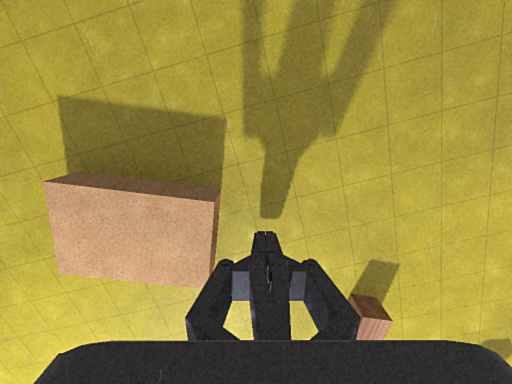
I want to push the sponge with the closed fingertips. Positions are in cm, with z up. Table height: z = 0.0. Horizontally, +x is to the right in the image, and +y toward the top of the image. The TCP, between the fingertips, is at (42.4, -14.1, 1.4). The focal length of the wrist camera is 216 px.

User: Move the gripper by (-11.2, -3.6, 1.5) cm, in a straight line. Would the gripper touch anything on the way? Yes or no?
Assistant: Yes
